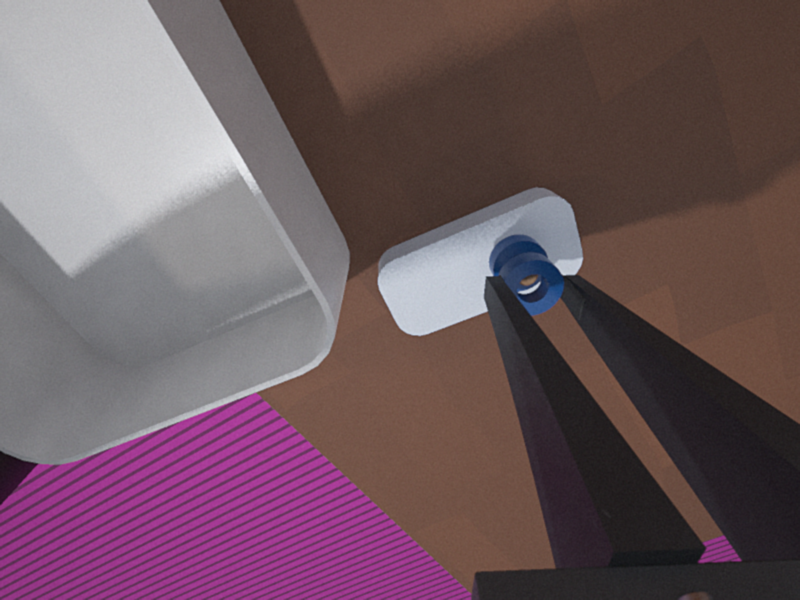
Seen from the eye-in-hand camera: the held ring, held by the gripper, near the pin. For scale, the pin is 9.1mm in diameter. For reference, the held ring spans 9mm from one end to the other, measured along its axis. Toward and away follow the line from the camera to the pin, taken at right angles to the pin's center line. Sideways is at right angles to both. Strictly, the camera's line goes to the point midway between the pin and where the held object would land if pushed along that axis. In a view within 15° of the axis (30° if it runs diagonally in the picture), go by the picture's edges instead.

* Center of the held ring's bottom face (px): (526, 279)
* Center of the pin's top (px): (528, 276)
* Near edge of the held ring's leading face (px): (510, 258)
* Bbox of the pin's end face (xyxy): [519, 269, 536, 284]
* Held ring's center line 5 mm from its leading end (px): (529, 284)
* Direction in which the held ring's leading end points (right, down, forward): [-0.02, -0.44, 0.90]
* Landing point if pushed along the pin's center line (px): (525, 279)
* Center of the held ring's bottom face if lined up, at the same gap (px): (528, 277)
